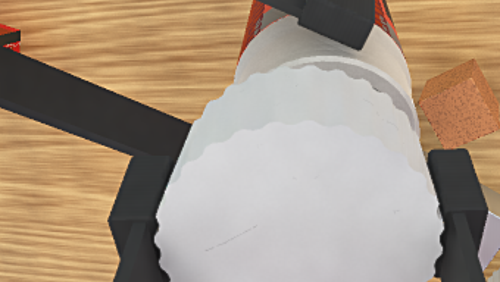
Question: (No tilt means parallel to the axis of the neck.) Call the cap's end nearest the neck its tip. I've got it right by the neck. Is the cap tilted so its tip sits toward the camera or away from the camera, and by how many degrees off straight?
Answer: Tip away from the camera, 4°
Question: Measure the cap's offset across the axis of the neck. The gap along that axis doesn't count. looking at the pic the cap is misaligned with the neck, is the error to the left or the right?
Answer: to the left
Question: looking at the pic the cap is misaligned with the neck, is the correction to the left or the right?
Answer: to the right
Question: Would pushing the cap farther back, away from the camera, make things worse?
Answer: No
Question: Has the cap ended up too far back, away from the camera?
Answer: No
